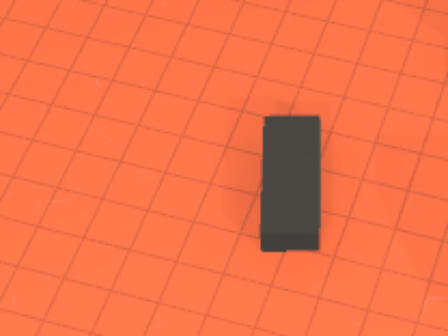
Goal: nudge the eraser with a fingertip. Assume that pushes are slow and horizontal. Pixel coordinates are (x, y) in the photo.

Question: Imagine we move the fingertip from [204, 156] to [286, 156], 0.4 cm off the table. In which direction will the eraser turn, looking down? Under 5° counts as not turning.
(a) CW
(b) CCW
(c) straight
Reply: a
